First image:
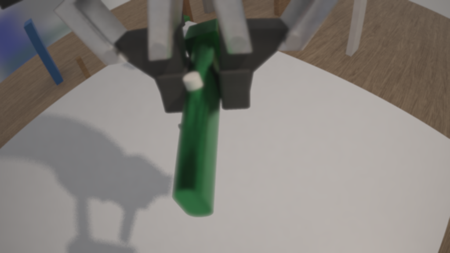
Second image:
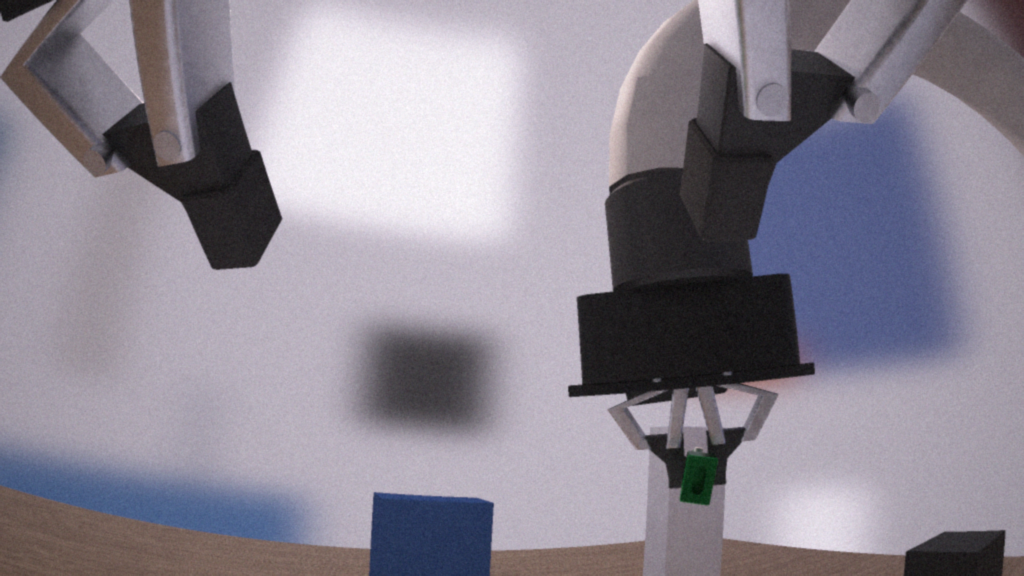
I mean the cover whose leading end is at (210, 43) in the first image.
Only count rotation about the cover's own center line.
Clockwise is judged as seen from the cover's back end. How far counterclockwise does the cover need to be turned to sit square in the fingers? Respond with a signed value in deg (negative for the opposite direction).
-12
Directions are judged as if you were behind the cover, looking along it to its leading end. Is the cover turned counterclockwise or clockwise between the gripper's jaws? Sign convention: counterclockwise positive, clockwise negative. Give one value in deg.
12
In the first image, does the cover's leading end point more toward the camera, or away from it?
Away
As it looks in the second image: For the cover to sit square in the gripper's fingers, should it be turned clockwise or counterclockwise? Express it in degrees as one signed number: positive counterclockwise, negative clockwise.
12
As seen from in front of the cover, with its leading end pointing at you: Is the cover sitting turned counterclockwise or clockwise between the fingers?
Clockwise
